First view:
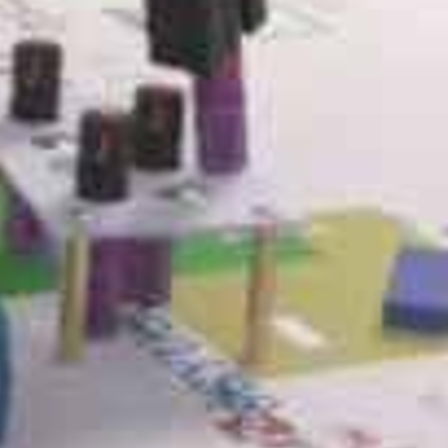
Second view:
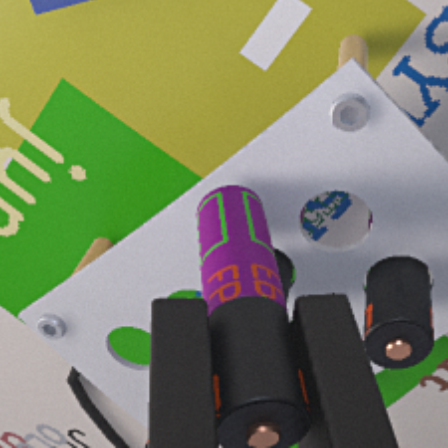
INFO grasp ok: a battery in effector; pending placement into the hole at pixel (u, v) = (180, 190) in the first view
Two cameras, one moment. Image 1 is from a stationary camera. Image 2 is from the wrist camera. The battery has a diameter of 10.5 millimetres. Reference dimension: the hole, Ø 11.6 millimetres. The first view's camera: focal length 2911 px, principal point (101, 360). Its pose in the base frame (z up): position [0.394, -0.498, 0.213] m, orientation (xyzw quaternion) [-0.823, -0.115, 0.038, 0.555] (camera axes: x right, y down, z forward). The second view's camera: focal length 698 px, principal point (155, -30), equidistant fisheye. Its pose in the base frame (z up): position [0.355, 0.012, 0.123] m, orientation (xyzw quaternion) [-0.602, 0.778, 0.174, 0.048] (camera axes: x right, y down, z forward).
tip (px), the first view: (223, 163)
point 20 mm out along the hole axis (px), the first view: (188, 92)
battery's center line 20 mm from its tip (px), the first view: (217, 76)
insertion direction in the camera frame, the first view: [-0.06, 0.92, 0.38]
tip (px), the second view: (229, 212)
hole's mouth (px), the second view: (335, 222)
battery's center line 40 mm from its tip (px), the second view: (258, 403)
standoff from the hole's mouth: 0.0014 m
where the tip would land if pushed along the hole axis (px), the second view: (231, 207)
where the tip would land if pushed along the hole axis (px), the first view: (222, 170)
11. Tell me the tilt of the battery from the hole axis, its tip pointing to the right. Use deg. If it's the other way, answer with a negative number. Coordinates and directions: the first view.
7
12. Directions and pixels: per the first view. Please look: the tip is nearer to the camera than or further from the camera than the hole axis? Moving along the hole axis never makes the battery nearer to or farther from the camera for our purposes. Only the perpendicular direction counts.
further
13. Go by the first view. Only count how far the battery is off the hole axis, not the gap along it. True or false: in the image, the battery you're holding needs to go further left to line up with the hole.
True
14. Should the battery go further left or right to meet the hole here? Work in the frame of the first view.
left
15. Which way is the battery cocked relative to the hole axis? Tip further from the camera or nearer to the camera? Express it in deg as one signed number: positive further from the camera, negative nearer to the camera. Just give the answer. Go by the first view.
14
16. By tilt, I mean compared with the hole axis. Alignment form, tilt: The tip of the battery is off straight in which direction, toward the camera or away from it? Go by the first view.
The tip is off straight by 14° away from the camera.
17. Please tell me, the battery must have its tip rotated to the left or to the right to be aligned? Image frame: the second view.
To the right.
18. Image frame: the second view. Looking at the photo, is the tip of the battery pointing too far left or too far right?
It's pointing too far left.
